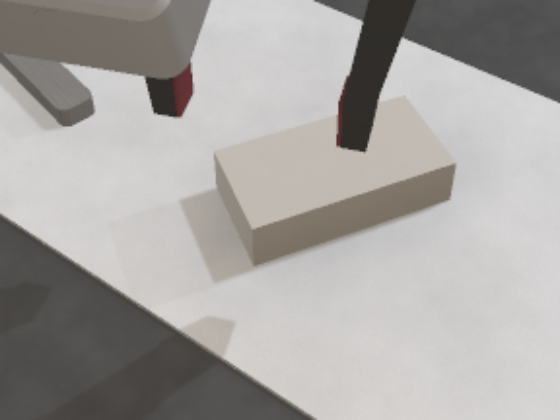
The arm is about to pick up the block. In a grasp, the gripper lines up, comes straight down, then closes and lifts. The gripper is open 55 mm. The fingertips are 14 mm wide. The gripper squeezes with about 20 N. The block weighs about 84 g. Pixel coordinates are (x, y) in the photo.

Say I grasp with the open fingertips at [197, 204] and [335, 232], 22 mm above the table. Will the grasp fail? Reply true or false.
true
